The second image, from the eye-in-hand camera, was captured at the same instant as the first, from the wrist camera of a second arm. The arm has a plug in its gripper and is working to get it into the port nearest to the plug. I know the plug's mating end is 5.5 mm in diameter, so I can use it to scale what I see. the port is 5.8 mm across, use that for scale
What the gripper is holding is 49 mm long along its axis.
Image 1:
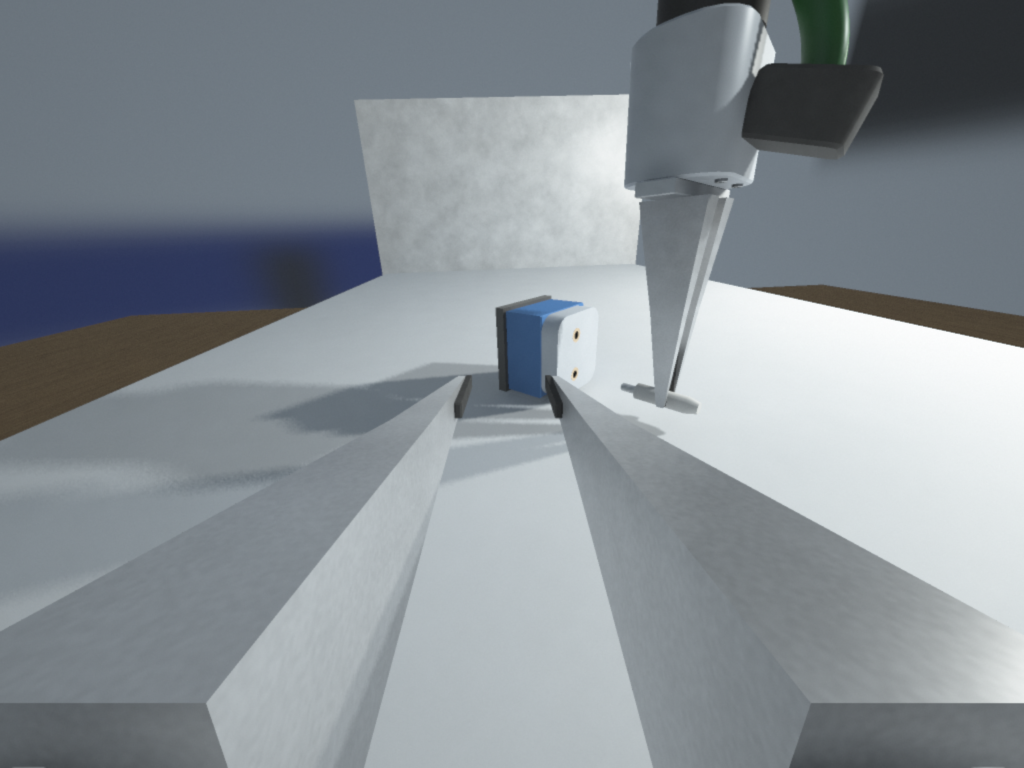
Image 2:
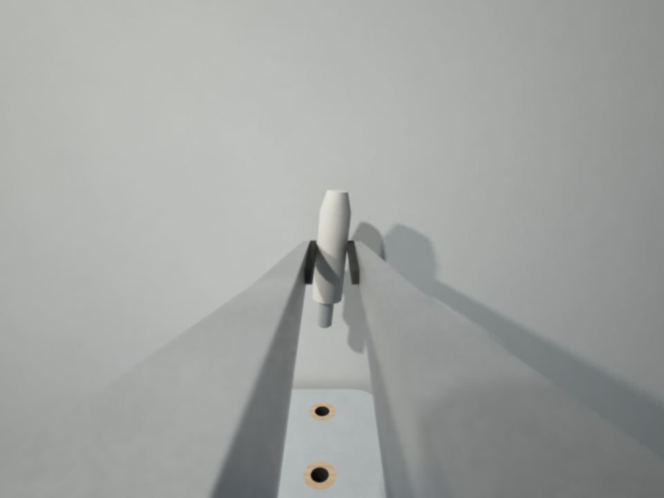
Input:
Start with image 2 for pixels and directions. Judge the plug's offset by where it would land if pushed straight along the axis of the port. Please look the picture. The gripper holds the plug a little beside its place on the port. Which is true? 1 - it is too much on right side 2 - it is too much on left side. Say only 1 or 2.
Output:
1
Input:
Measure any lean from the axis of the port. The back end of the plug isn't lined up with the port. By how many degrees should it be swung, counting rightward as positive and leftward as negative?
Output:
-5.6°
